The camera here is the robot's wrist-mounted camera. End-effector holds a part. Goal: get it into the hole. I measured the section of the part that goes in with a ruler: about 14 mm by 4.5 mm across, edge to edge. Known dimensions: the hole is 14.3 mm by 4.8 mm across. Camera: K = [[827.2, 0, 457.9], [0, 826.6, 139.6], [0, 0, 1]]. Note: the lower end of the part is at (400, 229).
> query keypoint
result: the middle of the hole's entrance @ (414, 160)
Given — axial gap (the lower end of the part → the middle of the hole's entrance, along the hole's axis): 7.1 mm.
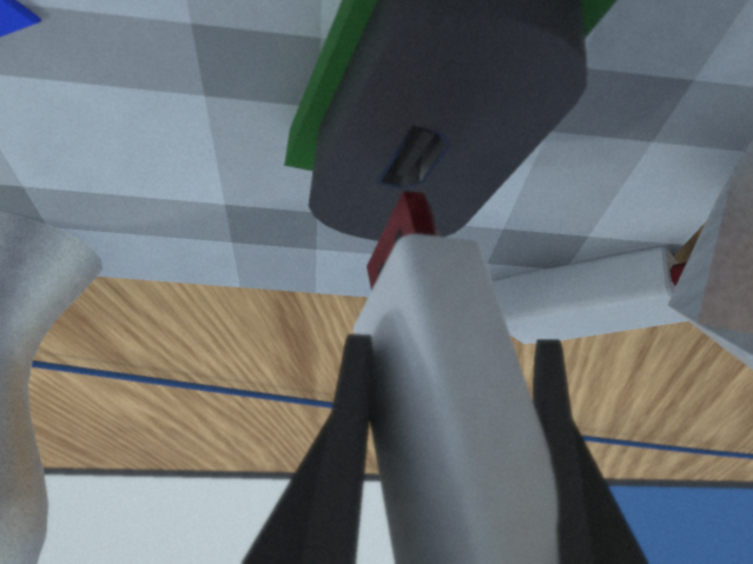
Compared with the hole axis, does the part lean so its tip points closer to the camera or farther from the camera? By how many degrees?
17 degrees farther
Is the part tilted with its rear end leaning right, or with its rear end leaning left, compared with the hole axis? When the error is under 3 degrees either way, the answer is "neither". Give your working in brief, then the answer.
Tip at (400, 229)
30 mm back along its center line: (455, 448)
If it were straight, that would be at (383, 482)
The difference has a component of 67.3 px right
At about 9.6 px/mm, that's 67.3 / 9.6 = 7.0 mm
Its rear end leans asin(7.0 / 30) = 13° that way, so its tip points left
Answer: Right
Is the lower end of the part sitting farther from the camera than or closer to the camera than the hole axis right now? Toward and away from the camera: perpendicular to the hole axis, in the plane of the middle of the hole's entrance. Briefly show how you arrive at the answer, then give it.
Tip at (400, 229), hole at (414, 160)
Gap along the axis ≈ 7.1 mm
Pushed straight in, it lands at (403, 180)
Its miss has a component of 20.8 px farther from the camera
Scale that way ≈ 3.85 px/mm
Offset = 20.8 / 3.85 = 5.4 mm
Answer: Farther
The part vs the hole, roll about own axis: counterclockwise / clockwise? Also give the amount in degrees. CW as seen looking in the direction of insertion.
4 degrees clockwise
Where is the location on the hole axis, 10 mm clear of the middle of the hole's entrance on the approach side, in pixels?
(410, 232)
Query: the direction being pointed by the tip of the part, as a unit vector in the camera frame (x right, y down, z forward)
[-0.23, -0.66, 0.71]
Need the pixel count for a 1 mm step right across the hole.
8.0
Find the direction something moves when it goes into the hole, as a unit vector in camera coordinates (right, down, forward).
[0.02, -0.85, 0.53]
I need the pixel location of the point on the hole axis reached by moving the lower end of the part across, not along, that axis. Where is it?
(411, 211)
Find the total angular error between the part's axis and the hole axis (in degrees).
21
